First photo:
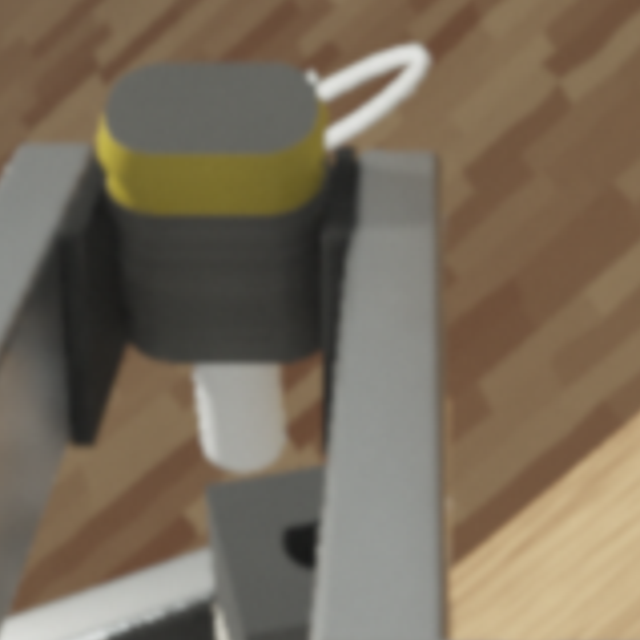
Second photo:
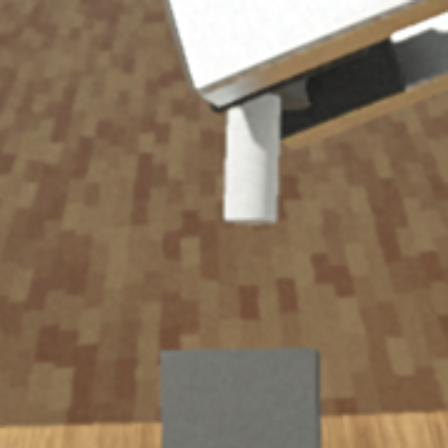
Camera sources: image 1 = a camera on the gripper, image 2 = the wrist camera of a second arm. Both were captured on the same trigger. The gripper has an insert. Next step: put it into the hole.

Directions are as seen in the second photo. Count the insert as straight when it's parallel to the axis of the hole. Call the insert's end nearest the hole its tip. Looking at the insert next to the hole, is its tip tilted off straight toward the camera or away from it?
Its tip is tilted off away from the camera.

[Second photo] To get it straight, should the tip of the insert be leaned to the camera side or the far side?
Lean it 2.1° to the camera side.

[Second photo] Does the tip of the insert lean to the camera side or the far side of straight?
It leans to the far side, by 2.1°.

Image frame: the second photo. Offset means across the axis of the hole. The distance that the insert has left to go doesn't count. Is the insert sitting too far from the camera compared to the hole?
No

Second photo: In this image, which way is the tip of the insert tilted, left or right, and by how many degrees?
Left, 2.0 degrees

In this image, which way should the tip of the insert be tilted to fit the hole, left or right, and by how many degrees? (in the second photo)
Right, 2.0 degrees

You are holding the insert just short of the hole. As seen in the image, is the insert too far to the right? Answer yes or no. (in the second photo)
Yes
